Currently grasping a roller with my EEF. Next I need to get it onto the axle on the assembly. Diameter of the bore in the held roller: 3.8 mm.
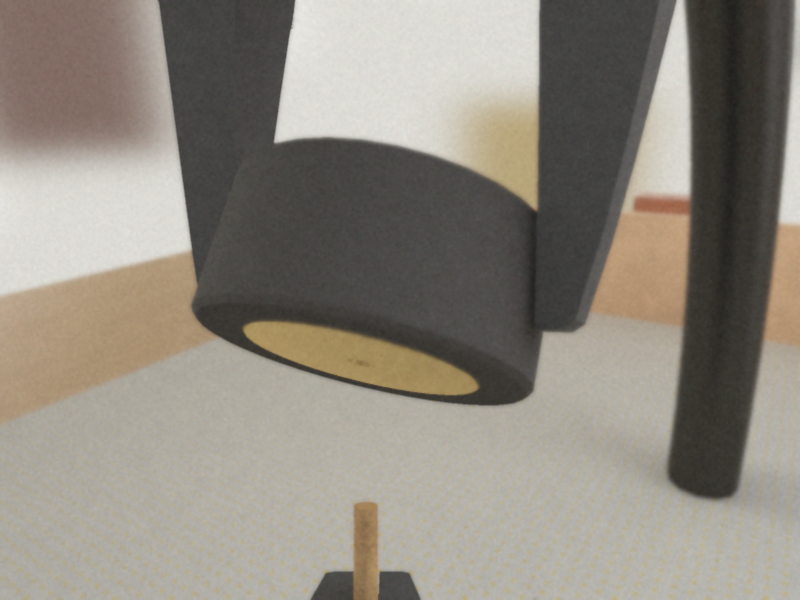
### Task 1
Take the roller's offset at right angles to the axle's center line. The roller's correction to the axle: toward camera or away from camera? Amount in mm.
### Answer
Away from camera, 4 mm.

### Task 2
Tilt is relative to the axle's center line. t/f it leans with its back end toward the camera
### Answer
false

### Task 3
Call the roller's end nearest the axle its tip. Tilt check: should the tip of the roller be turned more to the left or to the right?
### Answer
right

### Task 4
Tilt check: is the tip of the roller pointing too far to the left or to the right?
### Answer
left

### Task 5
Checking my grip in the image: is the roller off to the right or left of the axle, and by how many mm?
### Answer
Left, 1 mm
